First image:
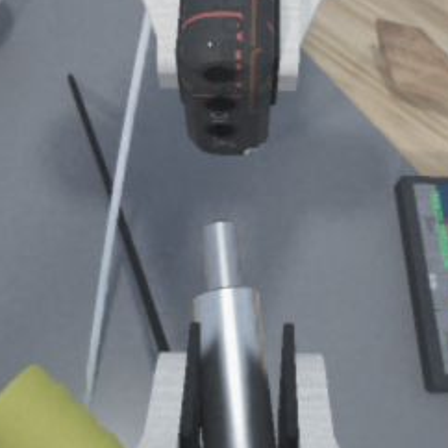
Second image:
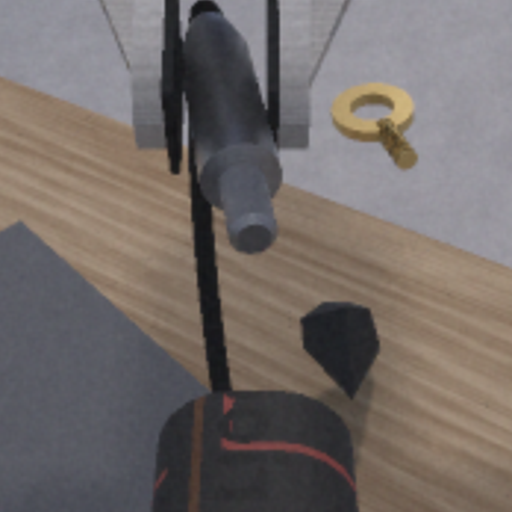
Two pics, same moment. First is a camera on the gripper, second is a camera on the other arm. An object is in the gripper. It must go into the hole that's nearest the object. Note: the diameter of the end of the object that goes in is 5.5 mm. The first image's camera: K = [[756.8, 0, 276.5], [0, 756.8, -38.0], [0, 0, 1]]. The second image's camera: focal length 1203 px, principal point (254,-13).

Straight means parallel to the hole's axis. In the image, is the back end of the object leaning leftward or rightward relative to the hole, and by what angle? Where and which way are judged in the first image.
Rightward, 8.0°

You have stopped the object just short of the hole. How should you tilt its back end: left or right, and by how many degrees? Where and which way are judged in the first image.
Left, 8.0°

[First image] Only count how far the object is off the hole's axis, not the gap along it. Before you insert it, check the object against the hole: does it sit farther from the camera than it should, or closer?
Closer

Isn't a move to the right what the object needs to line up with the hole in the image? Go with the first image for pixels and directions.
No

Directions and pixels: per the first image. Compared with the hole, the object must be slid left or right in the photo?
Left
